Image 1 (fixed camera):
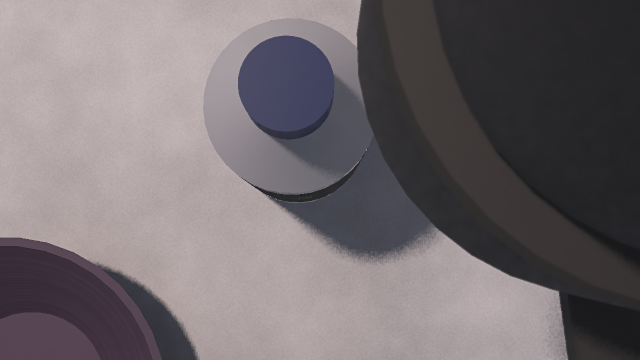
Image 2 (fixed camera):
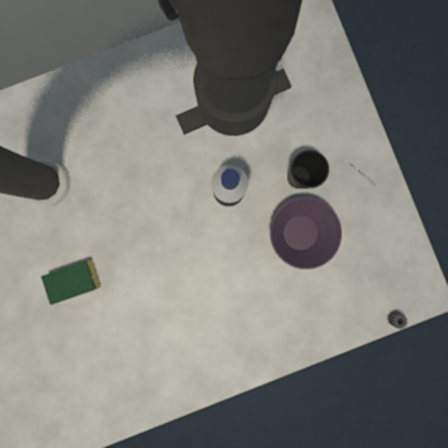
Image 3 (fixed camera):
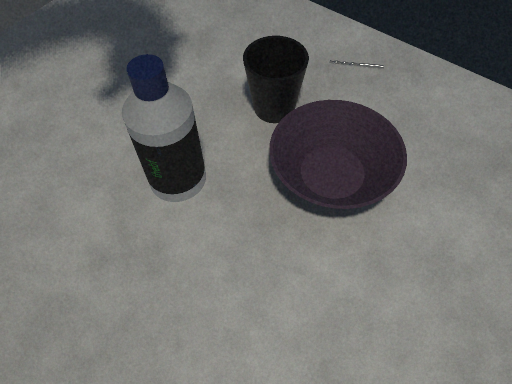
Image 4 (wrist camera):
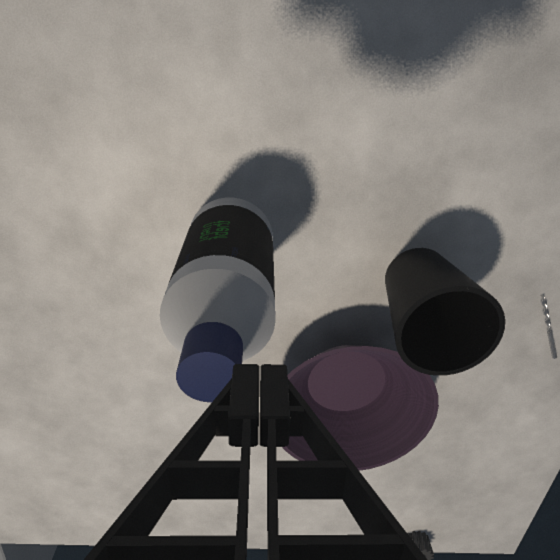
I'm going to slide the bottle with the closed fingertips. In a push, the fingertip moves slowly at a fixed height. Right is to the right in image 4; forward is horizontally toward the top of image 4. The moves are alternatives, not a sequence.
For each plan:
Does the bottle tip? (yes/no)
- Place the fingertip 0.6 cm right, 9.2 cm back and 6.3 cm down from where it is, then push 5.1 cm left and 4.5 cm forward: yes
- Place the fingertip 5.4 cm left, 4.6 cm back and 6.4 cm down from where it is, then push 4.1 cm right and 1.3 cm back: yes
